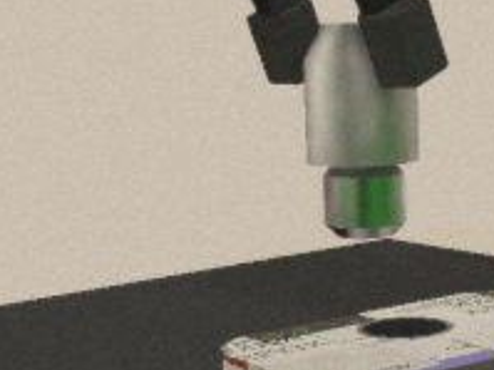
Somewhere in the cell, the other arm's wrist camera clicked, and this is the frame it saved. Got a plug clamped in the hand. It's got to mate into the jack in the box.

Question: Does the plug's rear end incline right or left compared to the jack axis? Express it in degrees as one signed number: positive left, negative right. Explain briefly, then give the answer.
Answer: Tip at [365, 234]
30 mm back along its center line: [360, 75]
If it were straight, that would be at [360, 75]
The difference has a component of 0.3 px right
At about 5.37 px/mm, that's 0.3 / 5.37 = 0.1 mm
Its rear end leans asin(0.1 / 30) = 0° that way
Final answer: 0
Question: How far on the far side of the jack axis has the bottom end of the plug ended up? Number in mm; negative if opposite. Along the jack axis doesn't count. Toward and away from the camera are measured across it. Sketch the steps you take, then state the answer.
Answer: Tip at [365, 234], jack at [405, 327]
Gap along the axis ≈ 16.2 mm
Pushed straight in, it lands at [368, 318]
Its miss has a component of 10.4 px farther from the camera
Scale that way ≈ 1.19 px/mm
Offset = 10.4 / 1.19 = 8.7 mm
Final answer: 8.7
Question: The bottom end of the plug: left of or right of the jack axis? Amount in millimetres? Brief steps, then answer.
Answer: Tip at [365, 234], jack at [405, 327]
Gap along the axis ≈ 16.2 mm
Pushed straight in, it lands at [368, 318]
Its miss has a component of 35.8 px left
Scale that way ≈ 5.35 px/mm
Offset = 35.8 / 5.35 = 6.7 mm
Final answer: 6.7 mm left
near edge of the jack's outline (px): [405, 337]
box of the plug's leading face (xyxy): [337, 229, 394, 239]
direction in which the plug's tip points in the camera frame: [0.03, 0.99, 0.11]
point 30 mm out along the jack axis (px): [399, 165]
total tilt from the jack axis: 0°
